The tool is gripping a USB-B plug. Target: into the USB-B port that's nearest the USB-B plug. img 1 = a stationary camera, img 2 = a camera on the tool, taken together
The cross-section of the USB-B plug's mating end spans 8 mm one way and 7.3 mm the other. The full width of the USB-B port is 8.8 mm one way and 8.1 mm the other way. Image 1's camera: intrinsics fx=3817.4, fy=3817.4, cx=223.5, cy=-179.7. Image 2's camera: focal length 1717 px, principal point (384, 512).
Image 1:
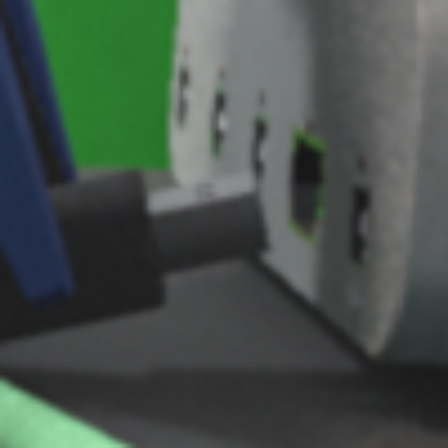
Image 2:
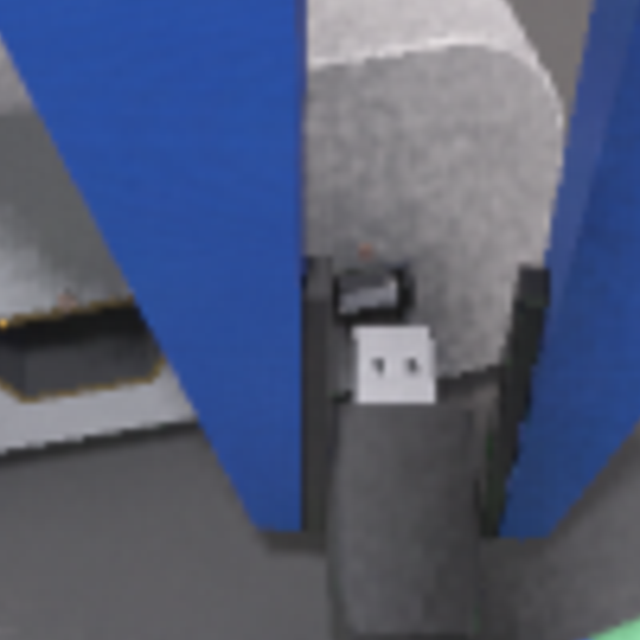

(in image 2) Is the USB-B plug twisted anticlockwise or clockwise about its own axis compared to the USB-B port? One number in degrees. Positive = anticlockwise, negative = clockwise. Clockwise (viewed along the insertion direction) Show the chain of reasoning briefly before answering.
Across its tip, its midline runs from (353, 345) to (425, 346)
Matched to the USB-B port, that would run from (353, 348) to (426, 343)
So it's rolled about 8° clockwise
Answer: -8
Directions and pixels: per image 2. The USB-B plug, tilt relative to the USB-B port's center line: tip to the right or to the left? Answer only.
right
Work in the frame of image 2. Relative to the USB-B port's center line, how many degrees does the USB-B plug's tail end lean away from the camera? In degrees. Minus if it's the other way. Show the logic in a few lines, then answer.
If it were straight, the USB-B plug would be seen about 35° from end-on
It's seen about 51° from end-on
Its tail end leans 51 - 35 = 16° further from the camera, so its tip points nearer to the camera
Answer: 16
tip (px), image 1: (263, 212)
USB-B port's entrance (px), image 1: (359, 225)
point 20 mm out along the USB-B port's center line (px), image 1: (175, 213)
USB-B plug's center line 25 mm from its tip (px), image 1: (34, 263)
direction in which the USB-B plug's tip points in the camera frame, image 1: [0.98, -0.22, 0.00]
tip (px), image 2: (389, 346)
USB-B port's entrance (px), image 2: (371, 302)
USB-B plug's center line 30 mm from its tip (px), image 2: (404, 578)
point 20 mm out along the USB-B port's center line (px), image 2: (402, 400)
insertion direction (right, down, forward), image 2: [-0.17, -0.62, 0.77]
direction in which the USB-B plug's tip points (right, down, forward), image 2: [-0.05, -0.83, 0.55]
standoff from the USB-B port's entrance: 10.6 mm
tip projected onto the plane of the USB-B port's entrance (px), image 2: (374, 296)
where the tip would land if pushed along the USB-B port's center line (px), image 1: (360, 218)
